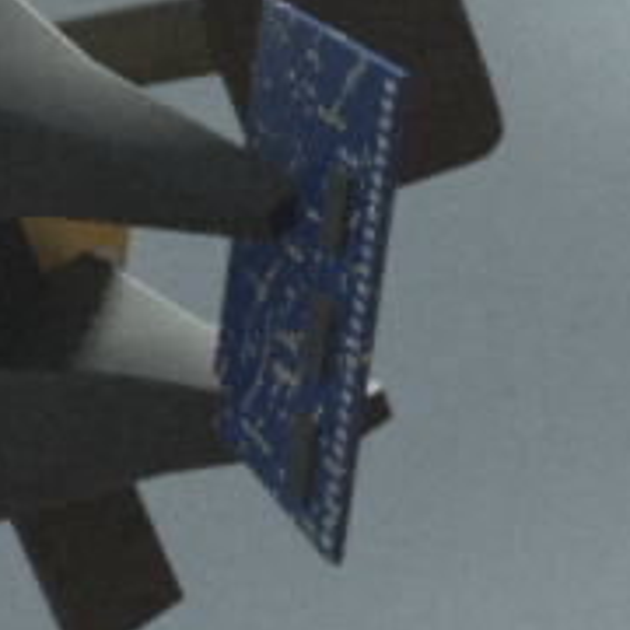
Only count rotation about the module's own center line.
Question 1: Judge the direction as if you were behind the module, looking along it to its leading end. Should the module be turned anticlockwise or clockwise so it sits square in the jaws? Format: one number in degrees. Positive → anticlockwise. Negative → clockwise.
-30
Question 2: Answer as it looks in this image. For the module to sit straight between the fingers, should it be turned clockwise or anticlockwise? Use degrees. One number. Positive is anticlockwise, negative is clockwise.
30
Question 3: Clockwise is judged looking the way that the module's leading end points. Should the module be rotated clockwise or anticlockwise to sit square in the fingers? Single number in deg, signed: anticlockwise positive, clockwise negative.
-30
